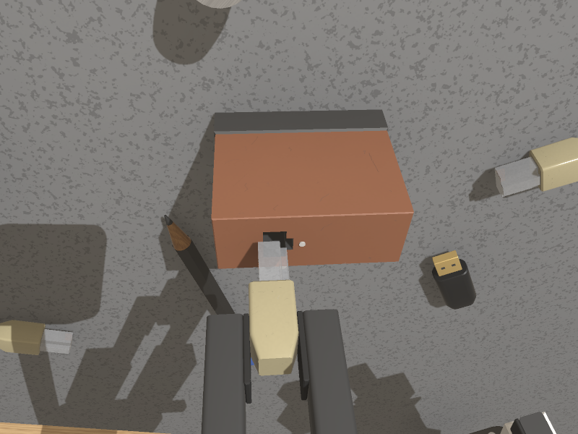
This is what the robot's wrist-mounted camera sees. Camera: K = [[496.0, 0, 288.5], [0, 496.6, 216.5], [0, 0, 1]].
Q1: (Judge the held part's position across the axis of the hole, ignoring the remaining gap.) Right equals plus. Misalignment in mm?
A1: -2.0 mm
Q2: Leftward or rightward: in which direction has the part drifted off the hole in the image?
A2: Leftward
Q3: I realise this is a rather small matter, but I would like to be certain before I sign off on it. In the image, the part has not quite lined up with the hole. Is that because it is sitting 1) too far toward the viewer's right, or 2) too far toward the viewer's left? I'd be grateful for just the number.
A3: 2
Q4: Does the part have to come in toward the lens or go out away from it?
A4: in
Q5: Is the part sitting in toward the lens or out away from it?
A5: out
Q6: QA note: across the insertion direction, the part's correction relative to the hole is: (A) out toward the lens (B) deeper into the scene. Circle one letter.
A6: A
